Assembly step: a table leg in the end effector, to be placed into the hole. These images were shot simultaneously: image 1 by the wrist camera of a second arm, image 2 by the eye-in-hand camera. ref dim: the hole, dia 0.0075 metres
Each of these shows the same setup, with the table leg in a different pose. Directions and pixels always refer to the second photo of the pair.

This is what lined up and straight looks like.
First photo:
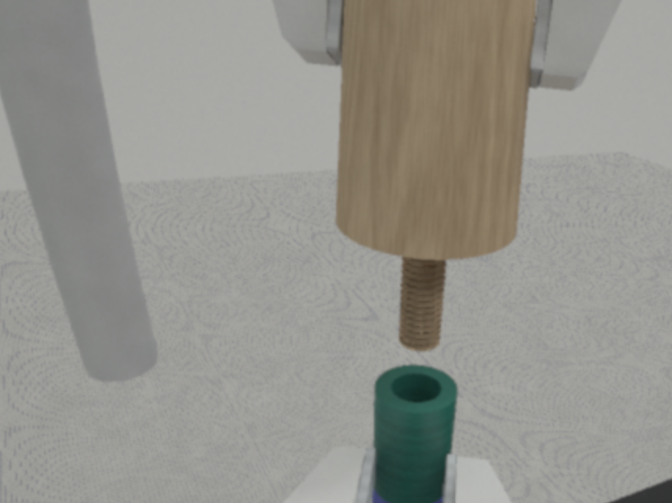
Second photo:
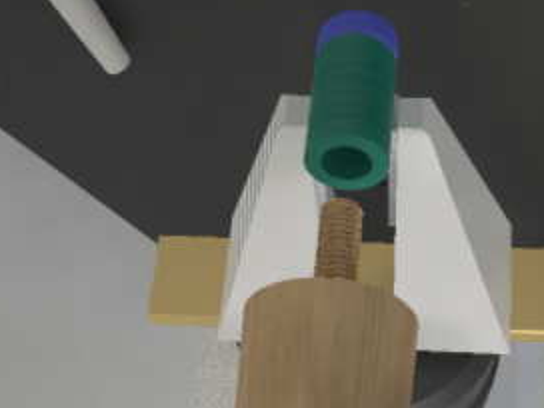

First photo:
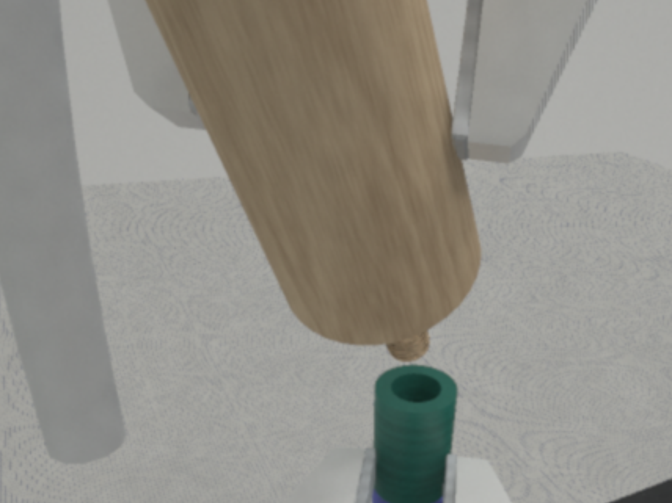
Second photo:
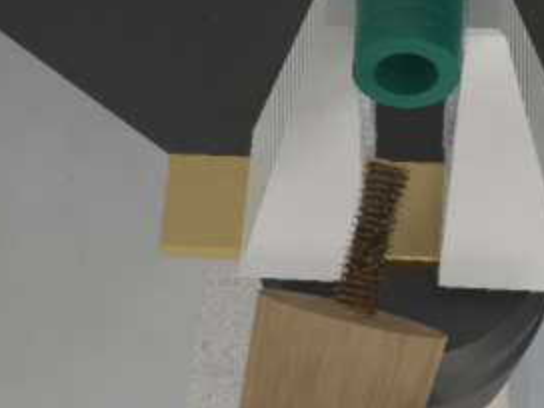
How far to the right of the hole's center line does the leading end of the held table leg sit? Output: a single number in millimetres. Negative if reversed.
-1.1
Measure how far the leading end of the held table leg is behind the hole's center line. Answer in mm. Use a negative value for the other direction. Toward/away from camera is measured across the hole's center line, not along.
3.4
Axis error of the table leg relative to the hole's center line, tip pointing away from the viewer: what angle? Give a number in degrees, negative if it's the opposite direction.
-27
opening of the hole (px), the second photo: [405, 75]

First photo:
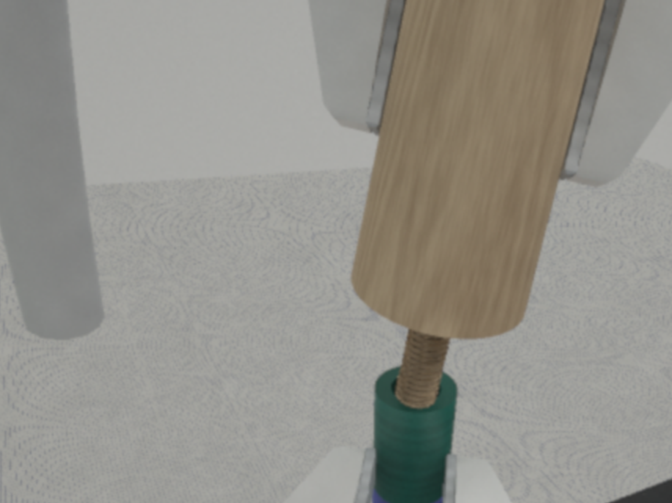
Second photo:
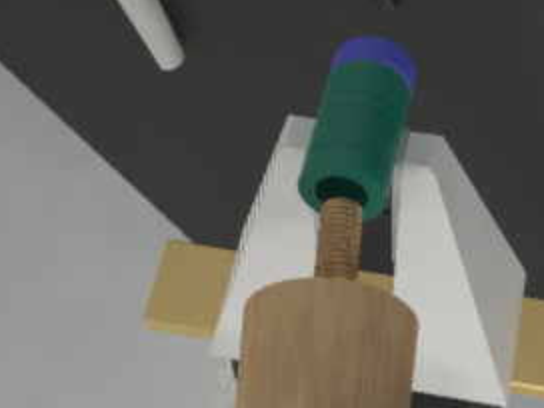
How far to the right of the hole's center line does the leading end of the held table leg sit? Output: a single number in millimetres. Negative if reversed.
0.6
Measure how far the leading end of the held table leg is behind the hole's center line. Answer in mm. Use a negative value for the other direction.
2.7
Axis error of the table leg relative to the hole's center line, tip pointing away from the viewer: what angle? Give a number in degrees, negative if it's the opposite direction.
0
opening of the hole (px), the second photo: [341, 194]

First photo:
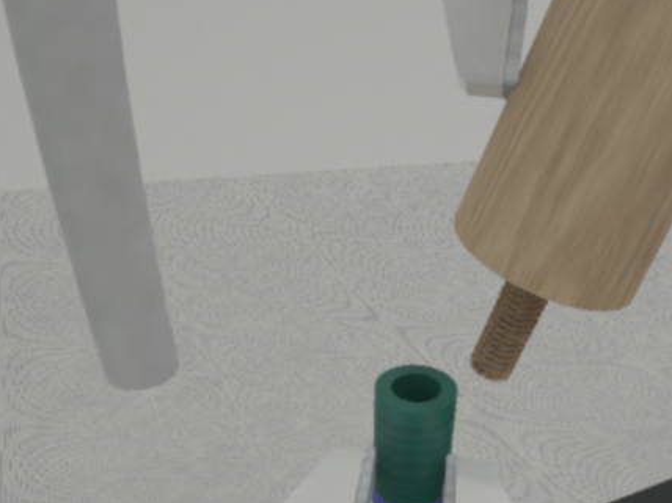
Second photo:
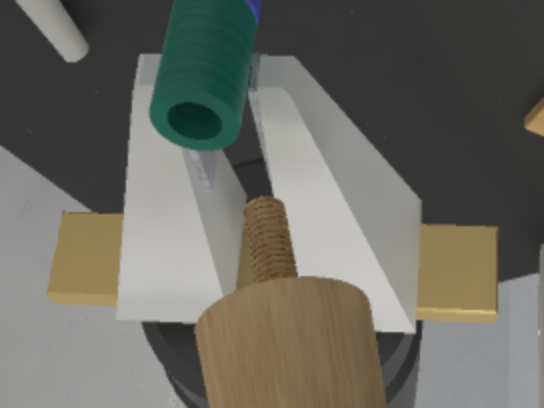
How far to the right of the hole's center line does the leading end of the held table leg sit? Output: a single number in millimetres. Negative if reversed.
11.2
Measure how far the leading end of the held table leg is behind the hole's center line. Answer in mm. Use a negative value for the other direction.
4.0
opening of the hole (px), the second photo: [194, 121]

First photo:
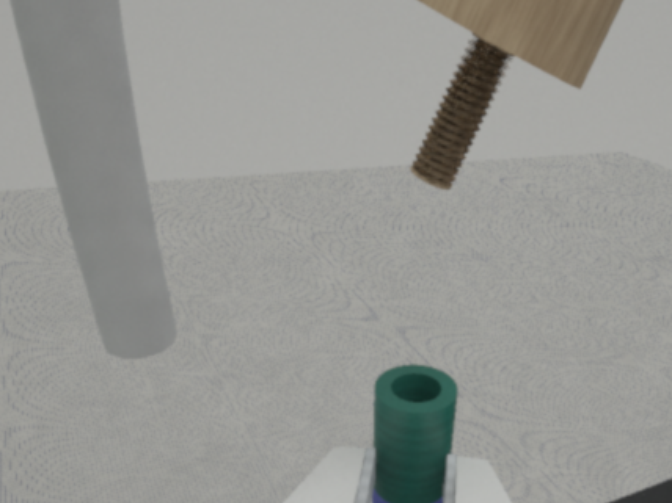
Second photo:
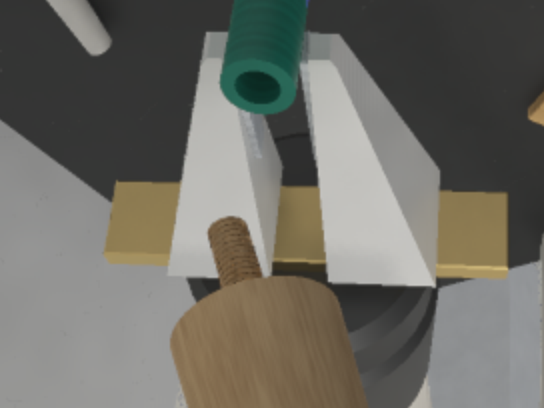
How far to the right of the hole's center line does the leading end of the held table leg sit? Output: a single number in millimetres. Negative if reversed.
-1.1
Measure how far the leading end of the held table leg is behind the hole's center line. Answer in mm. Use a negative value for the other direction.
-3.9
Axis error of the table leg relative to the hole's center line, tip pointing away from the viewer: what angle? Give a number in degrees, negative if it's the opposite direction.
10
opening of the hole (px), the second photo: [257, 88]
